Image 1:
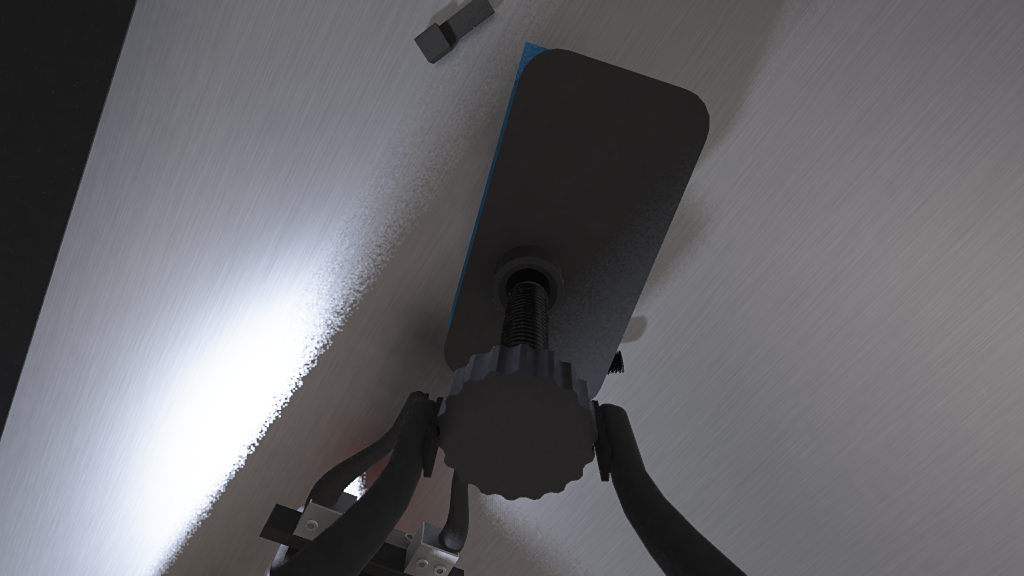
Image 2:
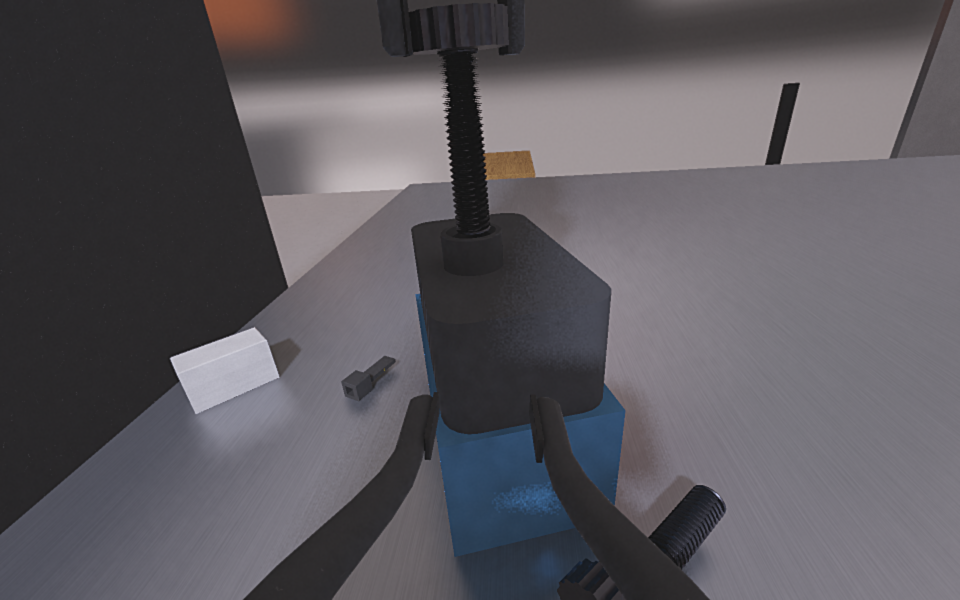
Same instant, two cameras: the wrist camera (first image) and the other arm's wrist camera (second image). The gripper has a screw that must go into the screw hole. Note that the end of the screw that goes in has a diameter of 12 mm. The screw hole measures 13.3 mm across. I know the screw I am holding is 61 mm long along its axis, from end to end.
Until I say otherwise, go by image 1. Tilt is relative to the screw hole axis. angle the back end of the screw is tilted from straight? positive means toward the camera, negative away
-1.9°

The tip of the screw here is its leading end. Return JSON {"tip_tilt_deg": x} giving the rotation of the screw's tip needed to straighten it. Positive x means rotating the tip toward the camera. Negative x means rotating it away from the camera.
{"tip_tilt_deg": -1.9}
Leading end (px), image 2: [473, 229]
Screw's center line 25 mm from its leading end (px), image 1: [524, 340]
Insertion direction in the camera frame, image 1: [0.03, -0.35, 0.93]
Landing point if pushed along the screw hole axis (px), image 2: [473, 231]

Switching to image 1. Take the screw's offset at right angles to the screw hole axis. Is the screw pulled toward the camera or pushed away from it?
pushed

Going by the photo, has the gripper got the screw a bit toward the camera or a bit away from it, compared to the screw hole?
A bit away from the camera, 1.9 mm.
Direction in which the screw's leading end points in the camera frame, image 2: [0.08, 0.87, 0.48]

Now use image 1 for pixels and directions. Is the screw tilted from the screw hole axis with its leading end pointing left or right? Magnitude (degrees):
1.9° right

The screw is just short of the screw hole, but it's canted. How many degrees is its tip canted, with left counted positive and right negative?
-1.9°
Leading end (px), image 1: [528, 298]
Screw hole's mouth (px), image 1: [527, 291]
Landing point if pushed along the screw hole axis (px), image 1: [528, 297]
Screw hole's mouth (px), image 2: [471, 230]
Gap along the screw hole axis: 0.8 mm
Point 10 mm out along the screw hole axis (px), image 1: [527, 305]
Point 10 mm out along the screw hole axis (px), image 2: [468, 201]
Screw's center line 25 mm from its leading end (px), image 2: [466, 152]

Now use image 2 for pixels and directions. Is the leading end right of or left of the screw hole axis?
Right

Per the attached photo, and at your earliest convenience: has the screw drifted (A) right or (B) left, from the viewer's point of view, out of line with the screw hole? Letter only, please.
A
